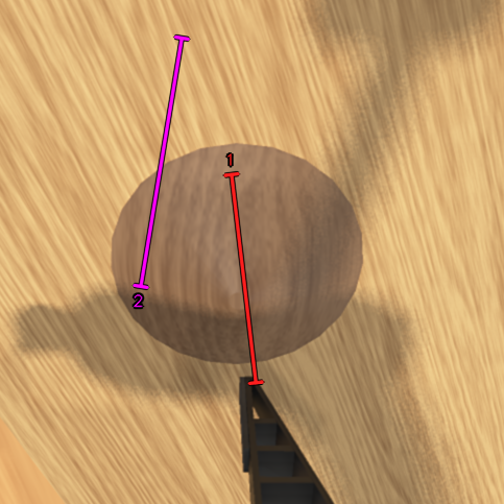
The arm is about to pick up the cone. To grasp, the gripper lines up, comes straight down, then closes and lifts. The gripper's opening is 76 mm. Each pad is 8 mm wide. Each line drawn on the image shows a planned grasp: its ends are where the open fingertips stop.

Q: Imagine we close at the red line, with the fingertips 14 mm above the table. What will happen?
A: It slips out of the fingers as they lift.
